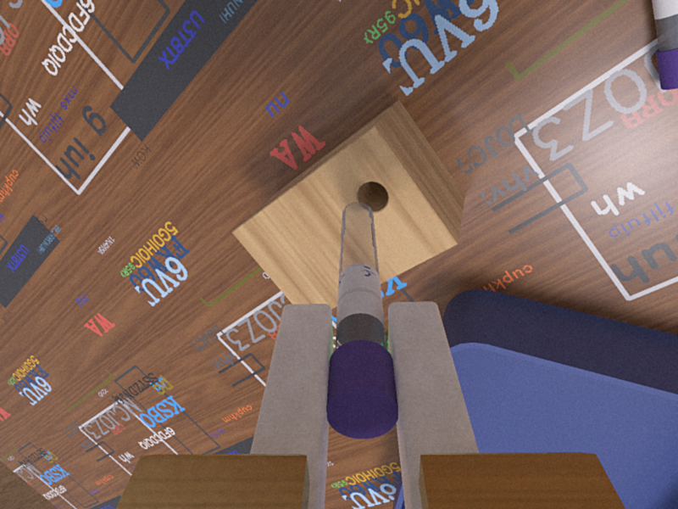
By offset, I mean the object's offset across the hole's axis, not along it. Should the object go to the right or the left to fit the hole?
It should go to the right.
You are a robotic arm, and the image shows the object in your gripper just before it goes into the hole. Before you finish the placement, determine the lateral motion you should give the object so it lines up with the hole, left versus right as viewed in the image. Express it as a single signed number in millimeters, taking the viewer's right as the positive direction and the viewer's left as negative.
+2.6 mm
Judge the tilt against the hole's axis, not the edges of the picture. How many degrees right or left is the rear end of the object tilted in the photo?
15° right.
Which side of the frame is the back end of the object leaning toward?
Right
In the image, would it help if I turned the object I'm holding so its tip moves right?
Yes
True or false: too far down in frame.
True
